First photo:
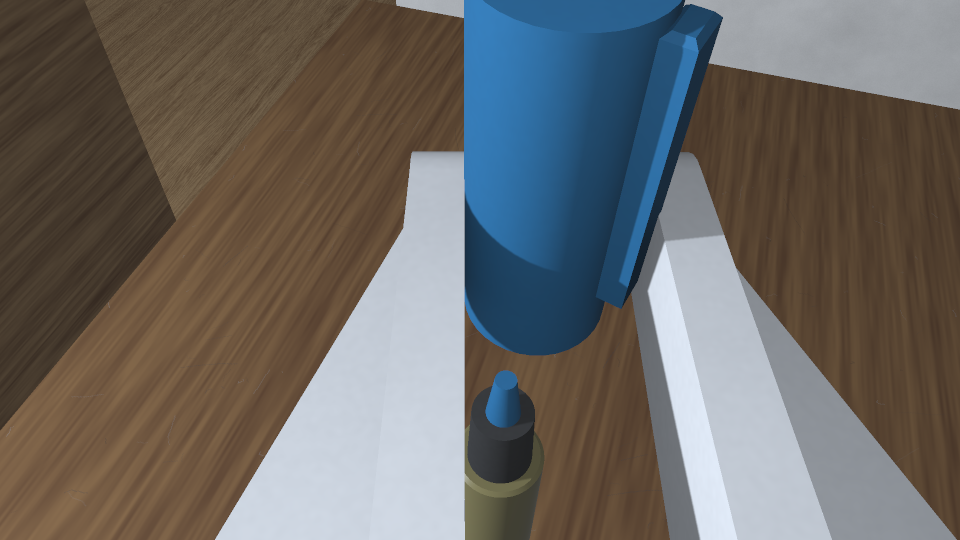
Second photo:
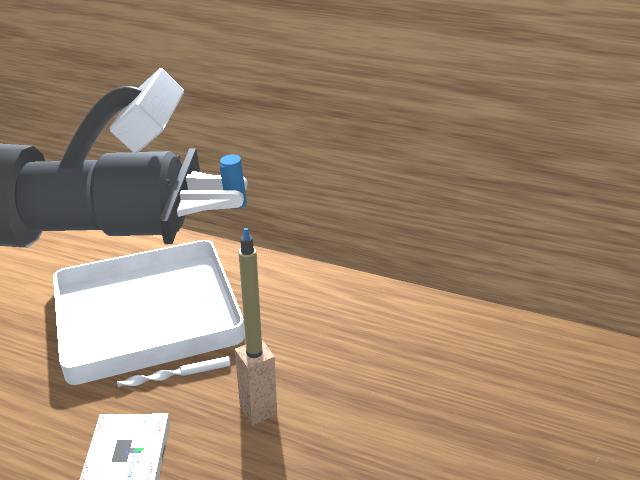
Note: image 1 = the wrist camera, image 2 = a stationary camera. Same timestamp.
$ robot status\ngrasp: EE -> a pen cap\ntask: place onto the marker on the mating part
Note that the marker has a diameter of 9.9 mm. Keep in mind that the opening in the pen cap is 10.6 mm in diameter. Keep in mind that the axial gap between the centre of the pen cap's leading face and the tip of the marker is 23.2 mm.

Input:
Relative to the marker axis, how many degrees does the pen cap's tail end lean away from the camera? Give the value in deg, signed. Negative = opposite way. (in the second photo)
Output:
1
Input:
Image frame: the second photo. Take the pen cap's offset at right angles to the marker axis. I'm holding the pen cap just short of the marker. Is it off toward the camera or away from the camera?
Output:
It's off toward the camera.
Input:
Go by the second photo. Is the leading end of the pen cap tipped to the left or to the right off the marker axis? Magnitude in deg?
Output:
3 degrees right
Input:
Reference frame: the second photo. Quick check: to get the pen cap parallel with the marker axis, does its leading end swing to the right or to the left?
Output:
left
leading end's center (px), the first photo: (533, 297)
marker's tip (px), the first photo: (506, 380)
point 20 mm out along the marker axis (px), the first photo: (514, 281)
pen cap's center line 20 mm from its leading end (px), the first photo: (552, 153)
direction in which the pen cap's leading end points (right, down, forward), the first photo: [-0.02, 0.61, 0.79]
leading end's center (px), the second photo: (237, 203)
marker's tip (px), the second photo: (245, 229)
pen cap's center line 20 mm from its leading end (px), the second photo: (233, 179)
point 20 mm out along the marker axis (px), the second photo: (244, 206)
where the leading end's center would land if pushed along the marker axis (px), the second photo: (239, 230)
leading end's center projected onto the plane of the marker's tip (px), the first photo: (519, 412)
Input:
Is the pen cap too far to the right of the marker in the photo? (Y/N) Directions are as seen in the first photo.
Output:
Y
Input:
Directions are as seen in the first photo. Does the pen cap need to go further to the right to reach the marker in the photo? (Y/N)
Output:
N
